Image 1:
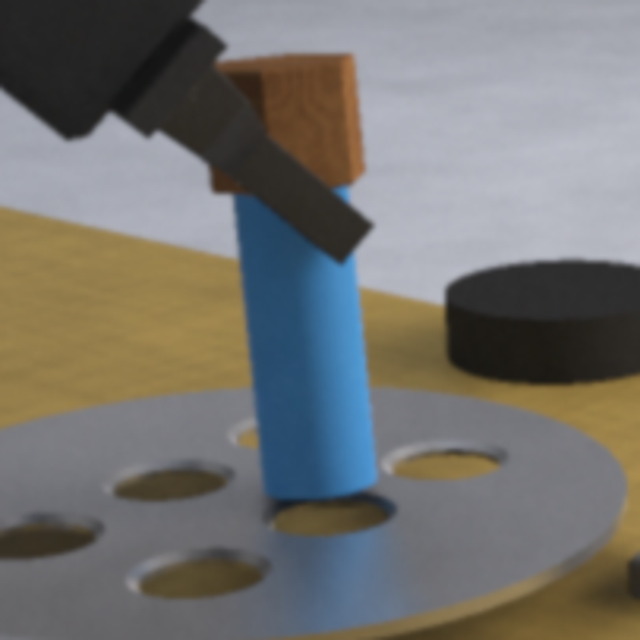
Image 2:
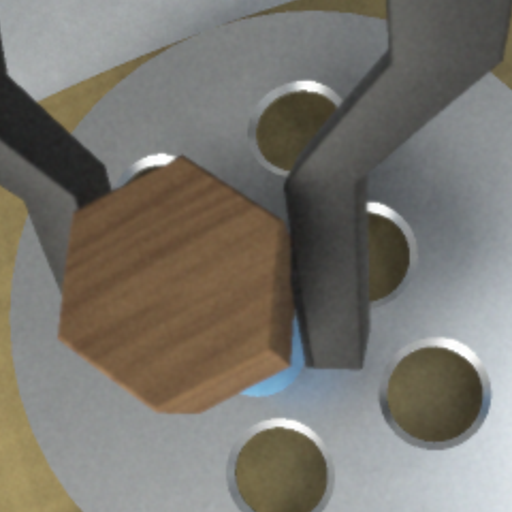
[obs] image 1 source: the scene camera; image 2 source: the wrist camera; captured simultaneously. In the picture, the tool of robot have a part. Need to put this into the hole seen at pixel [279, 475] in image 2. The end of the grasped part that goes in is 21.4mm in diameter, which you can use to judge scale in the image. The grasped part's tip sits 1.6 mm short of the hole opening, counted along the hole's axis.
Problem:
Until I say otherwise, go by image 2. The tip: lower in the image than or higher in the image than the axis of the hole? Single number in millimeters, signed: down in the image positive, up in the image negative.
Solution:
-28.2
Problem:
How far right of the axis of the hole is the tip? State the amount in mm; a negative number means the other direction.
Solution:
-4.8
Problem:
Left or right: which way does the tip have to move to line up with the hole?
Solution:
right
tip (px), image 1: [320, 484]
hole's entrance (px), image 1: [445, 459]
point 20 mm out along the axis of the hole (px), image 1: [441, 363]
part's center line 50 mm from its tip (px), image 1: [294, 228]
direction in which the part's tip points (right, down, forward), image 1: [0.06, 0.98, 0.20]
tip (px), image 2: [258, 348]
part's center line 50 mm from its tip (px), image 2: [216, 317]
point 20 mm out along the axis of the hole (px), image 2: [260, 483]
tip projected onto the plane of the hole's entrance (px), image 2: [260, 349]
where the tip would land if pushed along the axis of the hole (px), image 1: [320, 492]
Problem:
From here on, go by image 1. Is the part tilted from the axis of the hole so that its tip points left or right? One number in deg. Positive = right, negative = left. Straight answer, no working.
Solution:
2
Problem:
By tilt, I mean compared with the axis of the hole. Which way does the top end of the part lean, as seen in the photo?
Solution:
Left
